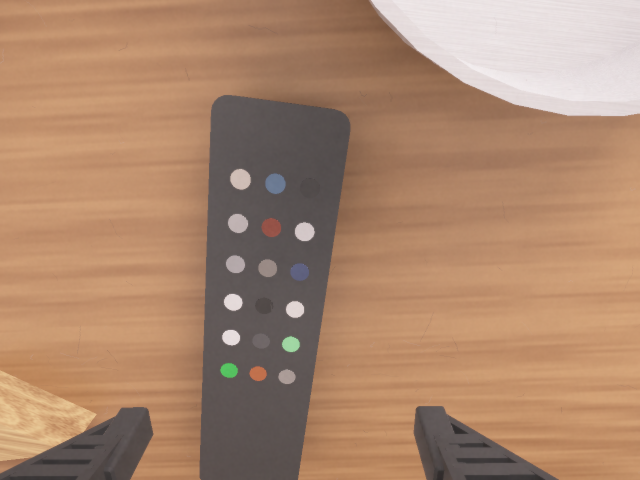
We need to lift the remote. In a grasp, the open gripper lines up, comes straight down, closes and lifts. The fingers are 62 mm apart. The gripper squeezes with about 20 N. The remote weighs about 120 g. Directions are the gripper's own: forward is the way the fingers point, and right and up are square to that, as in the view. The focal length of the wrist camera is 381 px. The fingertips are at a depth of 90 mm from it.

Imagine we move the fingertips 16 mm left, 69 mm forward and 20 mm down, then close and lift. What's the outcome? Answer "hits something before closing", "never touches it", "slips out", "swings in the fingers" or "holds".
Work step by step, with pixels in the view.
Open fingertips: (189, 331) and (335, 330)
Their height above the table: 9 mm
Way in: clear.
The fingers overlap it by 9 mm from their tips.
Width at the pads: 46 mm
Once gripped, the pads press on it about 10° from head-on.
Weight: about 120 g
Center of mass: (265, 319), 5 mm horizontally from the middle of where it's gripped
The pads can hold that.
Answer: holds
